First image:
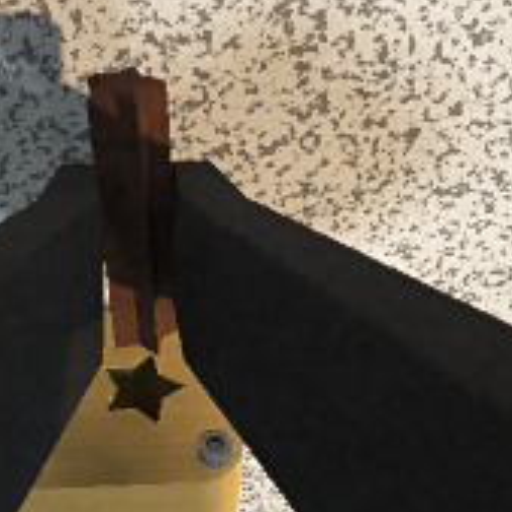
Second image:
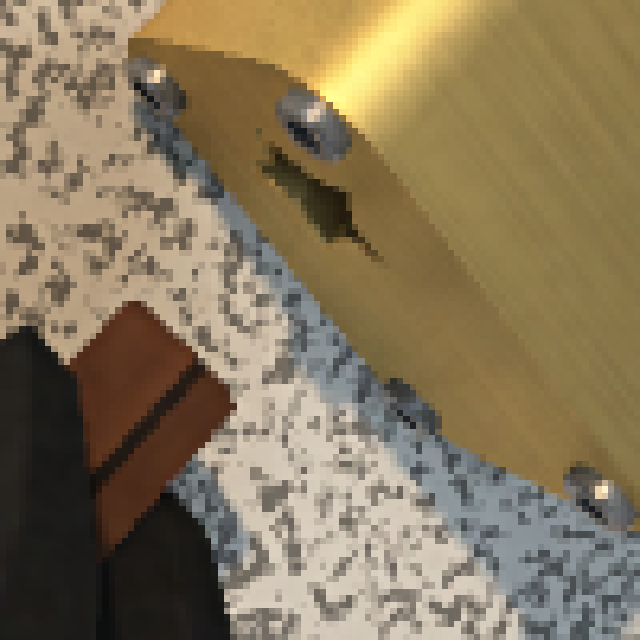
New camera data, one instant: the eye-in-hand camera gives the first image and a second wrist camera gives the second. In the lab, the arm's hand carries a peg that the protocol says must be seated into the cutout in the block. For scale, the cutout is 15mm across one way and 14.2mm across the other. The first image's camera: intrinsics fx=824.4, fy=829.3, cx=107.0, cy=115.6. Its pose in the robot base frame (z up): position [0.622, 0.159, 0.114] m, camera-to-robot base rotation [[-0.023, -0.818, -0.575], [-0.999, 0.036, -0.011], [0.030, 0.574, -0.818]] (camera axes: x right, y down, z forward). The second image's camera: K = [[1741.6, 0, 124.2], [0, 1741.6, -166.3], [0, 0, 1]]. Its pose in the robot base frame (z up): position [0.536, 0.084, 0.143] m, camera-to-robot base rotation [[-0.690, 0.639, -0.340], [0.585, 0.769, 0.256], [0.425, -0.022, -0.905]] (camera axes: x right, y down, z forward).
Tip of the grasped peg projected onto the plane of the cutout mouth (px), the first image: (145, 393)

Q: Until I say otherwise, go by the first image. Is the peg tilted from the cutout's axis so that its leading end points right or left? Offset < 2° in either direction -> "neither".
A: Right

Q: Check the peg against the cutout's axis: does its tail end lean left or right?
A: Left
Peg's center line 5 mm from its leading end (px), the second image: (139, 392)
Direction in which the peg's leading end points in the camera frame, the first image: [0.09, 0.87, 0.49]
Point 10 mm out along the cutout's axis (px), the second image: (231, 288)

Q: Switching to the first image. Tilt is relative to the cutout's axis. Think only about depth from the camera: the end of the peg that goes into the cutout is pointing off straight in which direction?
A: Toward the camera

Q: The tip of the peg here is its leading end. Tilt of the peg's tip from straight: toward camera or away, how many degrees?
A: Toward, 6°
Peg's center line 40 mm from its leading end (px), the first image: (126, 128)
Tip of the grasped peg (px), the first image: (145, 333)
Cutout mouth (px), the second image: (312, 200)
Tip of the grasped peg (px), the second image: (183, 344)
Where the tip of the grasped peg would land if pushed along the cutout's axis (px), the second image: (317, 198)
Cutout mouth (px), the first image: (141, 386)

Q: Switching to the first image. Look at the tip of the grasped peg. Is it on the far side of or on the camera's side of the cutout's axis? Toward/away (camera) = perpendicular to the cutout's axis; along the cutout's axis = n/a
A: Camera's side

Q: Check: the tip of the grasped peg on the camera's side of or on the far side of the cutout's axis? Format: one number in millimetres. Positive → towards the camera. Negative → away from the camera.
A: +1.4
